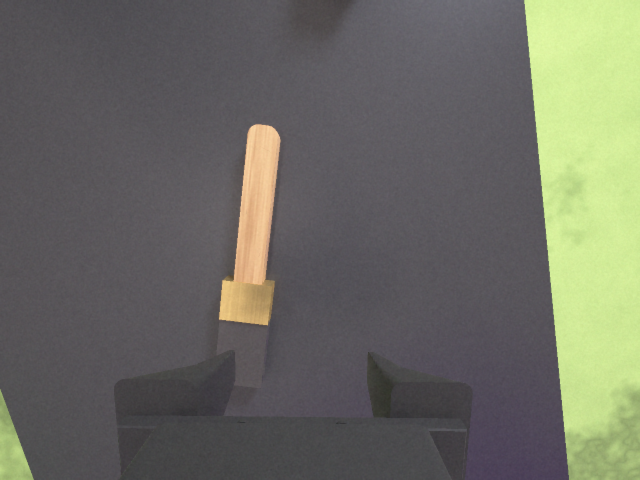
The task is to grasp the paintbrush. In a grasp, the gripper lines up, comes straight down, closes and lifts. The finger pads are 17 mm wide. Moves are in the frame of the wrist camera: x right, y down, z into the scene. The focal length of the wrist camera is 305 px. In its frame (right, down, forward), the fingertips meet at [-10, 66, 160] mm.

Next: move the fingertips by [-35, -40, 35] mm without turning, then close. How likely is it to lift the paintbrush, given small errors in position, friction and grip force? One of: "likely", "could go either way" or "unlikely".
could go either way
